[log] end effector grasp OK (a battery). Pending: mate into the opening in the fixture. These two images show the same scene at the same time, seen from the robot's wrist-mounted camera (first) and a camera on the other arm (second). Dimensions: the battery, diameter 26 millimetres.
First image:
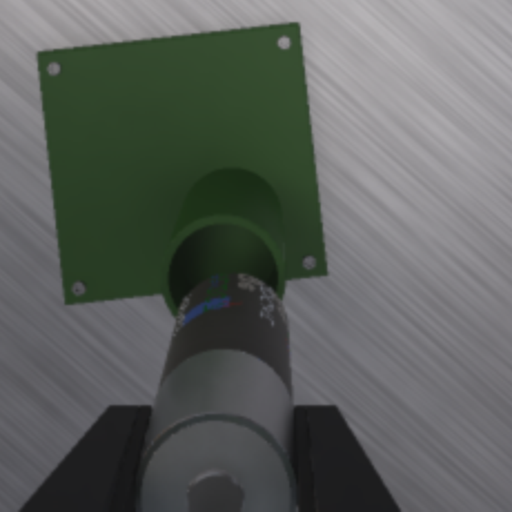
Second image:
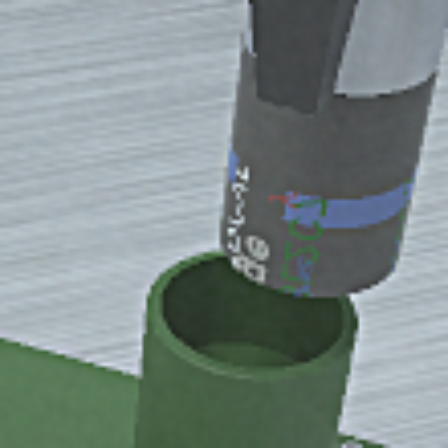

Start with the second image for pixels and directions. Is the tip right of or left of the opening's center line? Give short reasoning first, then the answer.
Tip at (309,243), opening at (252,310)
Gap along the axis ≈ 12.3 mm
Pushed straight in, it lands at (297,312)
Its miss has a component of 45.0 px right
Scale that way ≈ 6.77 px/mm
Offset = 45.0 / 6.77 = 6.6 mm
So: Right
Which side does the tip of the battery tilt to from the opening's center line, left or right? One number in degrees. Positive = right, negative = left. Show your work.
Tip at (309,243)
20 mm back along its center line: (329,122)
If it were straight, that would be at (329,122)
The difference has a component of 0.0 px left
At about 7.4 px/mm, that's 0.0 / 7.4 = 0.0 mm
Its rear end leans asin(0.0 / 20) = 0° that way
So: 0
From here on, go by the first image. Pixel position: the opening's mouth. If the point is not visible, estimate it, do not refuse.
(223,278)
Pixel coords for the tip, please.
(232,328)
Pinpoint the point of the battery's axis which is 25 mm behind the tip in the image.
(225,396)
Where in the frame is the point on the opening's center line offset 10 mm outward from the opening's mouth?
(220,297)
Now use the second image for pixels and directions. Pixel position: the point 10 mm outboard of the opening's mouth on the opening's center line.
(260,254)
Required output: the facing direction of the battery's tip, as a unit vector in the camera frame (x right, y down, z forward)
[-0.07, 0.71, 0.70]
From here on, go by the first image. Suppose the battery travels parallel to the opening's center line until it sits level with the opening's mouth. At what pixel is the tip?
(234,302)
